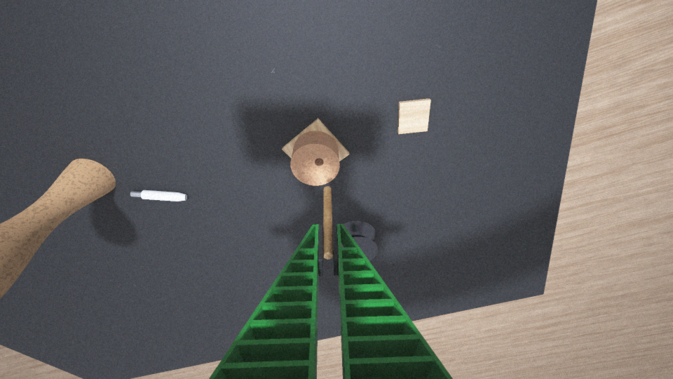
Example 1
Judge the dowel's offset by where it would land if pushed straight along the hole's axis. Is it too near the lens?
Yes

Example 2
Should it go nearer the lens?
No

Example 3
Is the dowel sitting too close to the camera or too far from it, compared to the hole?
Too close

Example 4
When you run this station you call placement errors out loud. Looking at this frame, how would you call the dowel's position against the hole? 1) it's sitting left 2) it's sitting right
2

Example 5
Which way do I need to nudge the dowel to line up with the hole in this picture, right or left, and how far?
Left, 6 mm

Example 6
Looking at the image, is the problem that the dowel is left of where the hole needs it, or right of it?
It's right of it.
